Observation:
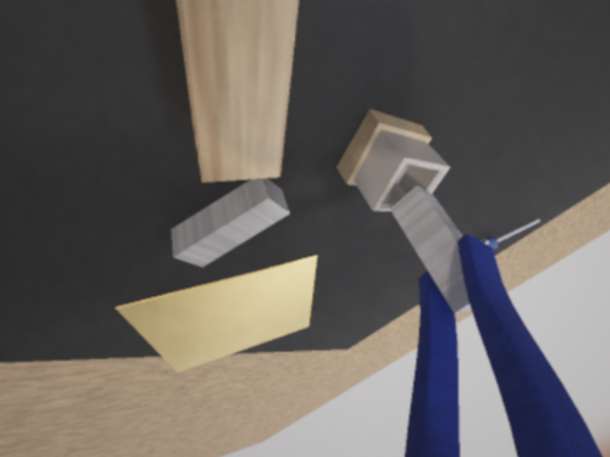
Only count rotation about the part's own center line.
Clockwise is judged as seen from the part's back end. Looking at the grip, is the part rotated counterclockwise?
no
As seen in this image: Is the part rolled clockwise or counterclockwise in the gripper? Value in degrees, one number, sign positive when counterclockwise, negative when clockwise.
-18.6
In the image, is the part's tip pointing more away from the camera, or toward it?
away
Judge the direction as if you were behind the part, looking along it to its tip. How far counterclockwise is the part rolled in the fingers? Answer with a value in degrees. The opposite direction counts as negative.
-18.6
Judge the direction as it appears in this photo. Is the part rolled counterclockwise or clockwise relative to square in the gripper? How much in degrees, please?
18.6° clockwise
